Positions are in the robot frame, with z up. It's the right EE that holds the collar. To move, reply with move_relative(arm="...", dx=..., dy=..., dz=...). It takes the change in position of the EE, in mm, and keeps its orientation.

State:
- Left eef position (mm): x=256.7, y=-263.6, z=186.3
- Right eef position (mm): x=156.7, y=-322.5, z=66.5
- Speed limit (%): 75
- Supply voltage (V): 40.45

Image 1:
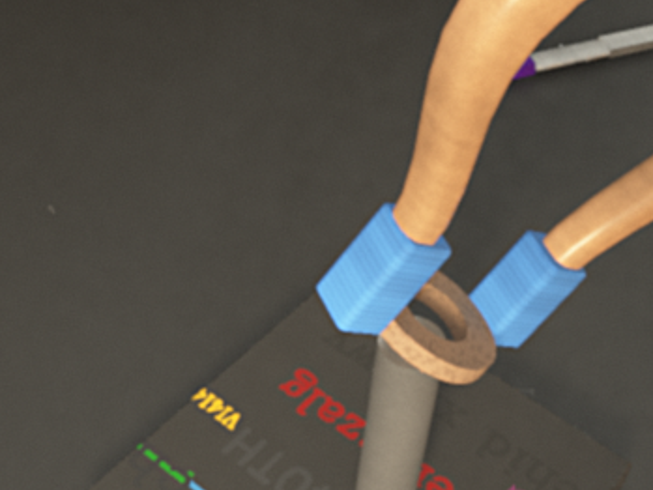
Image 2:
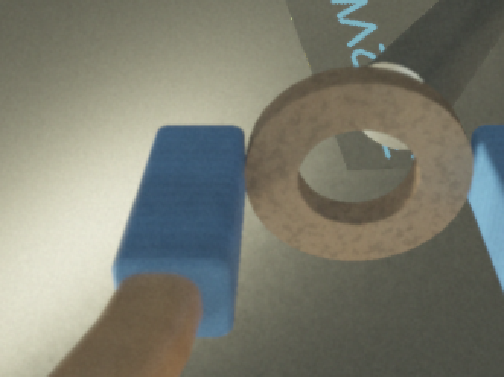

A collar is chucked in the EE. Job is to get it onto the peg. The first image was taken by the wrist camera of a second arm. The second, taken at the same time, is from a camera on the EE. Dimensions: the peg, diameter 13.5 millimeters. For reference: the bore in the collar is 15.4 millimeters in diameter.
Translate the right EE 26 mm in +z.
move_relative(arm="right", dx=0.0, dy=0.0, dz=26.0)
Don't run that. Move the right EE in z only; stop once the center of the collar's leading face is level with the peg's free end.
move_relative(arm="right", dx=0.0, dy=0.0, dz=-9.4)
